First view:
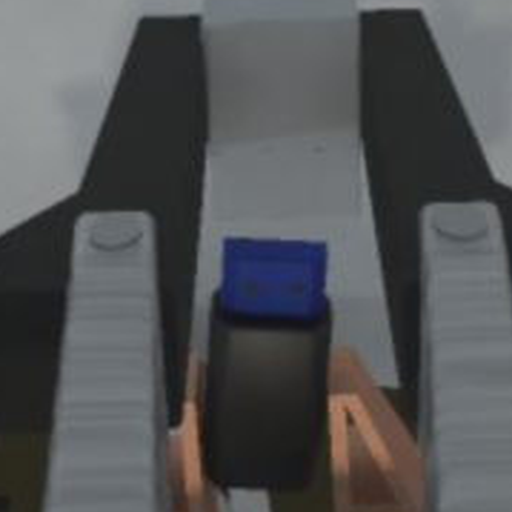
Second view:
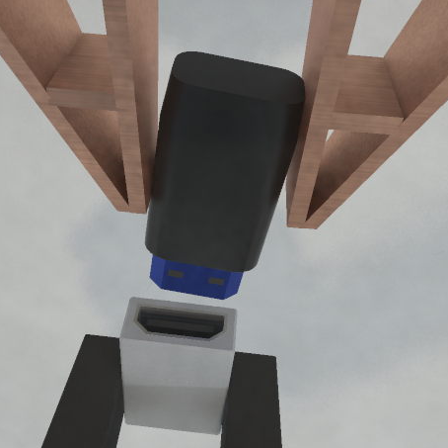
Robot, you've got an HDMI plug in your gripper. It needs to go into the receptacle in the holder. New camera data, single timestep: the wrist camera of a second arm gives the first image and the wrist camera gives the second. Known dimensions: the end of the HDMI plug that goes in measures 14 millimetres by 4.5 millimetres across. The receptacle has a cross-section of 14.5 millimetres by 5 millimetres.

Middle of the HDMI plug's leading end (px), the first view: (275, 248)
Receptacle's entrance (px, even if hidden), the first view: (286, 198)
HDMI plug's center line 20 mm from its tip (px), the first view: (266, 371)
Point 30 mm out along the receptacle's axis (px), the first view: (292, 385)
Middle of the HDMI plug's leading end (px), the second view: (193, 284)
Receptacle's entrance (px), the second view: (180, 322)
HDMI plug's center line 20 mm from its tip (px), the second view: (215, 187)
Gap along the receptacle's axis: 8.6 mm
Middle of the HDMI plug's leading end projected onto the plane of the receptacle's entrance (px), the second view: (190, 318)
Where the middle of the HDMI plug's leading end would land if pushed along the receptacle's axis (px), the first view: (273, 192)
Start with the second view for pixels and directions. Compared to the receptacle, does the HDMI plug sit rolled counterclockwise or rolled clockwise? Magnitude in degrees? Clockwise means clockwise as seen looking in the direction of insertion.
0 degrees
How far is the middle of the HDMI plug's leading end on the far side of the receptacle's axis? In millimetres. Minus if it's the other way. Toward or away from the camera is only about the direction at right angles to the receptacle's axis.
1.1
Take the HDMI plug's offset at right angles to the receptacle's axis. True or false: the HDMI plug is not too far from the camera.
False
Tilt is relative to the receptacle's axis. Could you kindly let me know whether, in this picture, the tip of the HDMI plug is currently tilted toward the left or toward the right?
The tip is tilted toward the left.
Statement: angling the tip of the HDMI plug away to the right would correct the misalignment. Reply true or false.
true
